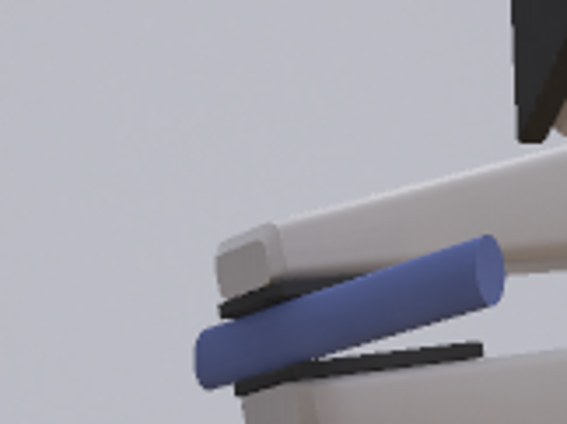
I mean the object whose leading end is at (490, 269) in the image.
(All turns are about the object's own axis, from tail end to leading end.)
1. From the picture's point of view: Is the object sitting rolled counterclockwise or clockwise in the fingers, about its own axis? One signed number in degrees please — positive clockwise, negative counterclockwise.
+17.4
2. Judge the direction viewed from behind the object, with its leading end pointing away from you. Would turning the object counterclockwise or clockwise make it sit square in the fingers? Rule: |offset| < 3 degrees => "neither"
clockwise
